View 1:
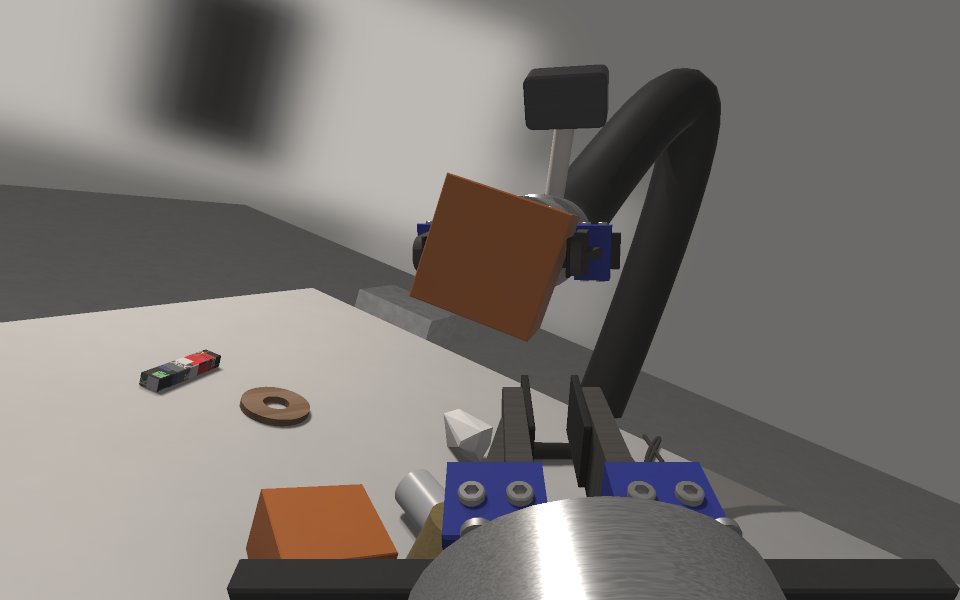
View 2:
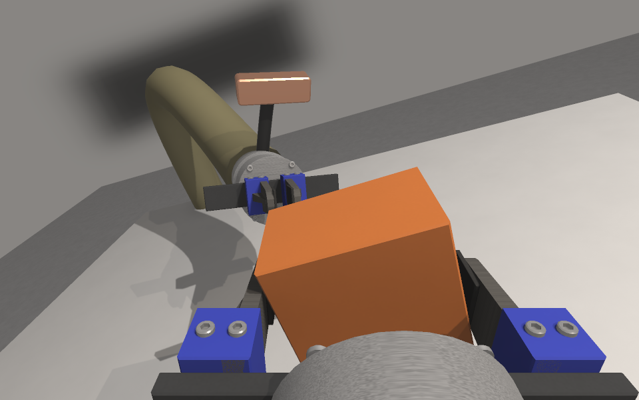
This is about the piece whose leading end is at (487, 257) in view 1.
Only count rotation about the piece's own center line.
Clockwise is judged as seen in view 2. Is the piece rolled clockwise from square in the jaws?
No
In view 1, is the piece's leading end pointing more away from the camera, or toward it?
Toward
